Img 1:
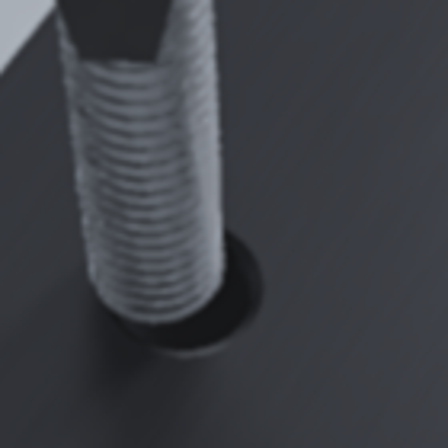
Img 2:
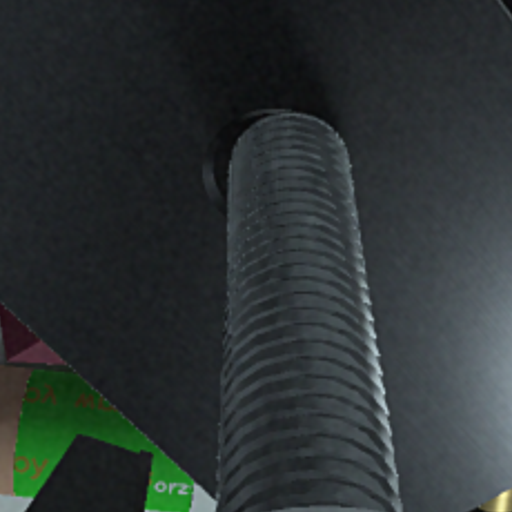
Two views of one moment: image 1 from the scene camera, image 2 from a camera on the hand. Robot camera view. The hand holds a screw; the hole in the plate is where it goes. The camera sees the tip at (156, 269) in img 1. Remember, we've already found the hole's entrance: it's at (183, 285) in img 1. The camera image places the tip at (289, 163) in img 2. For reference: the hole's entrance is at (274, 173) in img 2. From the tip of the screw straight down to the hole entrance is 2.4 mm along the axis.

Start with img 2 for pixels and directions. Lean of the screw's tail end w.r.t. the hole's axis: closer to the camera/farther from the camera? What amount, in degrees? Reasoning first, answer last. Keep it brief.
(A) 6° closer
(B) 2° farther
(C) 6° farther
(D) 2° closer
If it were straight, the screw would be seen about 29° from end-on
It's seen about 27° from end-on
Its tail end leans 29 - 27 = 2° closer to the camera, so its tip points farther from the camera
=> D
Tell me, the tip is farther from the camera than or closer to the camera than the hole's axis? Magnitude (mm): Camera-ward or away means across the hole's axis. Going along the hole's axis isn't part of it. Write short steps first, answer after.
Img 2: tip at (289, 163), hole at (274, 173)
Img 1: tip at (156, 269), hole at (183, 285)
Let g be the gap along the axis, d the offset away from img 2's camera, and s the offset to the right in img 2
s ≈ 1.9 mm
In img 2 it looks -1.4 mm out along the axis: 0.49 g + 0.87 d - 0.01 s = -1.4
In img 1 it looks -3.4 mm across the axis (right is positive): 0.94 d - 0.35 s = -3.4
Solving: g = 2.3 mm, d = -2.9 mm
=> Closer, 2.9 mm
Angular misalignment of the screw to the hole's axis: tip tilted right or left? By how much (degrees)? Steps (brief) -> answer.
Tip at (289, 163)
50 mm back along its center line: (302, 401)
If it were straight, that would be at (282, 415)
The difference has a component of 18.8 px right
At about 10.44 px/mm, that's 18.8 / 10.44 = 1.8 mm
Its tail end leans asin(1.8 / 50) = 2° that way, so its tip points left
=> Left, 2°
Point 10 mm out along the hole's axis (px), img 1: (185, 242)
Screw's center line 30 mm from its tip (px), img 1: (144, 121)
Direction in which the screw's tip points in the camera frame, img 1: [0.04, 0.53, 0.84]
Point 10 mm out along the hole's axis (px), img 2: (273, 212)
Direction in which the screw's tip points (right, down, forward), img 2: [-0.04, -0.48, 0.88]
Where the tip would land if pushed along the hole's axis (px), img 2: (289, 155)
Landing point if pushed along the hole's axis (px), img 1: (156, 279)
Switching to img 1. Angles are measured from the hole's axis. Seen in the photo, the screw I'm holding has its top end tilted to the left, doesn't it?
Yes
